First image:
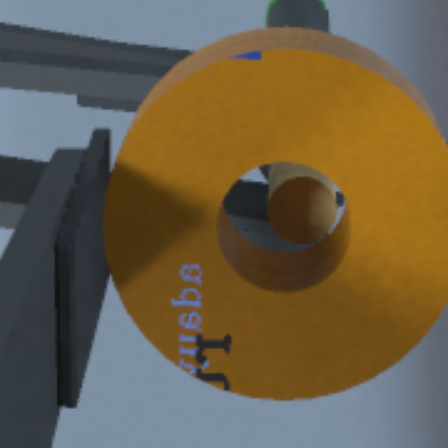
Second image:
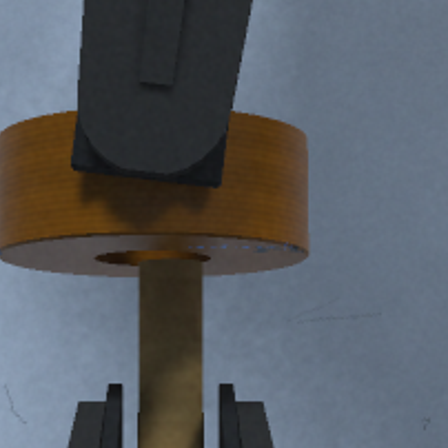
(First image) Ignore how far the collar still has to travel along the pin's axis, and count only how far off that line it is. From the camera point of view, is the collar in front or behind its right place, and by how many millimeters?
In front, 2 mm
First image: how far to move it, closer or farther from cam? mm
farther, 2 mm
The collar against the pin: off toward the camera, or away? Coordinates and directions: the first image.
toward the camera
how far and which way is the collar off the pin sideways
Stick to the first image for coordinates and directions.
2 mm left
